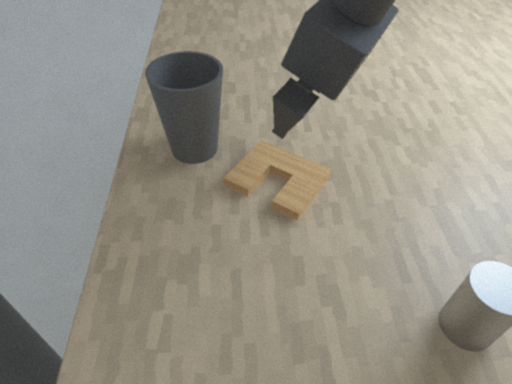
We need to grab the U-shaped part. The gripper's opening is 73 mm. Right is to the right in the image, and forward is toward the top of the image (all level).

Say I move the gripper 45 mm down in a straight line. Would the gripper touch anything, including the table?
No.
